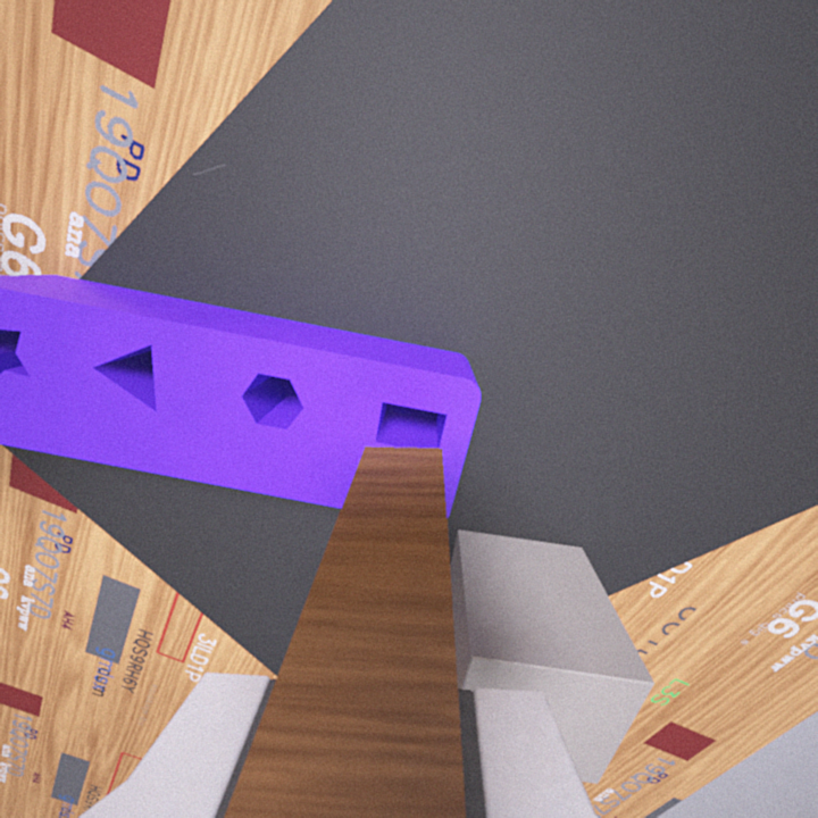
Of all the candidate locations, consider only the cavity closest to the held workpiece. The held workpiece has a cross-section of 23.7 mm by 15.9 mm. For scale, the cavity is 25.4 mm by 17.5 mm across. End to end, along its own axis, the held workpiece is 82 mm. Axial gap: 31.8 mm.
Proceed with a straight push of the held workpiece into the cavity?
No. Turn the held workpiece 10° clockwise, as seen from its rear end. Then slide it straight in.
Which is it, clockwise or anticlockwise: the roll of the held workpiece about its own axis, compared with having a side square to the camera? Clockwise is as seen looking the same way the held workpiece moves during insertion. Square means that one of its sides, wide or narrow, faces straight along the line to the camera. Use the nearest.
Anticlockwise
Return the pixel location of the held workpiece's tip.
[403, 469]
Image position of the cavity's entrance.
[410, 428]
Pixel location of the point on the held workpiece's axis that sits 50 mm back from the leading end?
[384, 608]
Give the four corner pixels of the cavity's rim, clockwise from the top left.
[382, 401], [447, 414], [437, 454], [375, 442]
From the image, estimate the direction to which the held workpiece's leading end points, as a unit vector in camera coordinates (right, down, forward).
[0.06, -0.36, 0.93]
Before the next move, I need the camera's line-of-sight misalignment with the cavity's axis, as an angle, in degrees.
24°
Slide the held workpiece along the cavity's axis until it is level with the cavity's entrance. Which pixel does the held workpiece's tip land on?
[409, 428]
